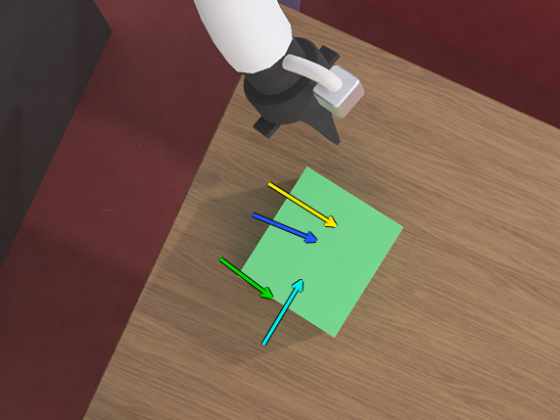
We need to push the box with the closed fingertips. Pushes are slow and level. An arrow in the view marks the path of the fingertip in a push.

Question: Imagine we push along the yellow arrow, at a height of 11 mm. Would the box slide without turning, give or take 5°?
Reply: No
